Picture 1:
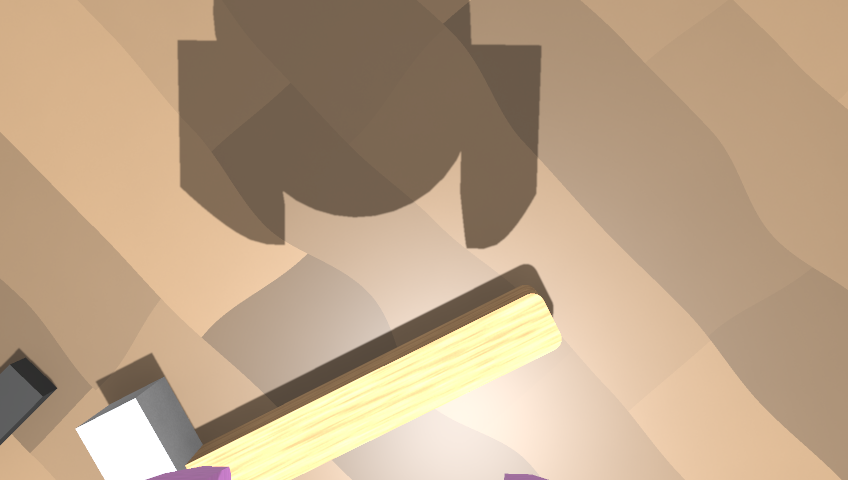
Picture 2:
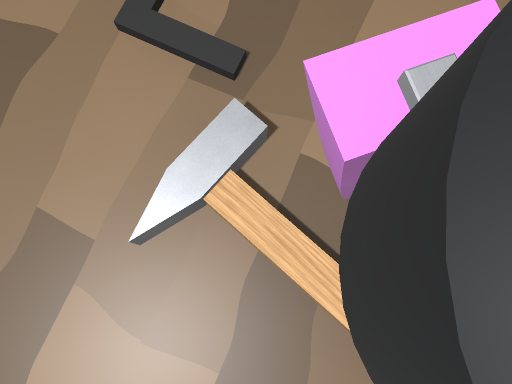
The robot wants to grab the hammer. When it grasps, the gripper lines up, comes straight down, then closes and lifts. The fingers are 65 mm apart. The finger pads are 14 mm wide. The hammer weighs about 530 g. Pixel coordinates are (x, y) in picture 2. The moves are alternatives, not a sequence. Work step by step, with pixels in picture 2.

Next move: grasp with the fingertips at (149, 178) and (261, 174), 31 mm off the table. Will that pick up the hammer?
Way in: clear.
Between the pads: nothing. They close 4 mm short of it.
Answer: No.

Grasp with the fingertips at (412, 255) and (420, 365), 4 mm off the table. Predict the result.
Way in: a finger hits the hammer at (418, 371).
Answer: A finger hits the hammer on the way in.
